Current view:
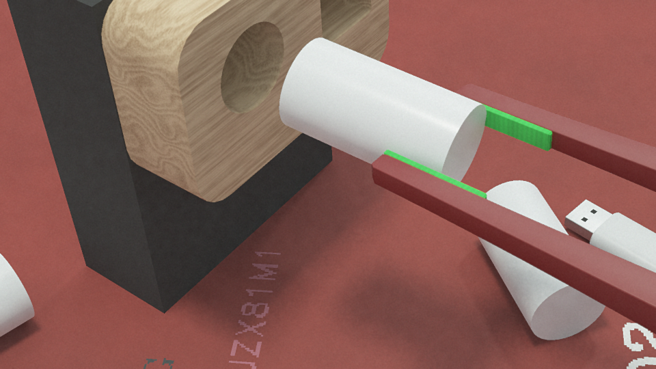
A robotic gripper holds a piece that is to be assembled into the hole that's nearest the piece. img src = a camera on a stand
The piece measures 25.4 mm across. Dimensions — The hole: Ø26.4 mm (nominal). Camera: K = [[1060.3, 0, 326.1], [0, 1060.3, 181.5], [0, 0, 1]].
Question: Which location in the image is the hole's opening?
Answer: (253, 68)
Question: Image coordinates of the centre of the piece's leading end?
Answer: (305, 82)
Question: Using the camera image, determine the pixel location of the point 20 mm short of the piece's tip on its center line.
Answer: (369, 110)
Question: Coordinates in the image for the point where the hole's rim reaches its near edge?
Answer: (227, 56)
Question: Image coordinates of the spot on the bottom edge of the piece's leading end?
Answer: (287, 125)
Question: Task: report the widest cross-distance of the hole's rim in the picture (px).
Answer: 97
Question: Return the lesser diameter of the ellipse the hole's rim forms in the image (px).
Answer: 55
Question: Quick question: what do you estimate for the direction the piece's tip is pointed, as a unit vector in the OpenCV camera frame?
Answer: [-0.84, -0.40, 0.36]
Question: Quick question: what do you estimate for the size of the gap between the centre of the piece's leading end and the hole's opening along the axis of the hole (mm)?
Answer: 14
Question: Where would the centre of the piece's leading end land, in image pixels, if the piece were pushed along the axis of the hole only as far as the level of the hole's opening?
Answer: (266, 65)
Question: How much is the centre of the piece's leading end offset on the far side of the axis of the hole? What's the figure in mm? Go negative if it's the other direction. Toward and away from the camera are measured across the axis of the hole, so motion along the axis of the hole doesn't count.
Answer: 5
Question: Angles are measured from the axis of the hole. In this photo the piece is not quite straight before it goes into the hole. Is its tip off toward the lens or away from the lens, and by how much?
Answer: Toward the lens, 7°
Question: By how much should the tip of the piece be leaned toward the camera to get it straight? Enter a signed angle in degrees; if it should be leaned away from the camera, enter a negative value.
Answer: -7°
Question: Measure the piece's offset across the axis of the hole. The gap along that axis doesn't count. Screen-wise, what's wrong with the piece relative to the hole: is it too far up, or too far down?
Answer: It's too far up on the screen.
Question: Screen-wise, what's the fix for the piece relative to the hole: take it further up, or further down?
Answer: Take it further down on the screen.
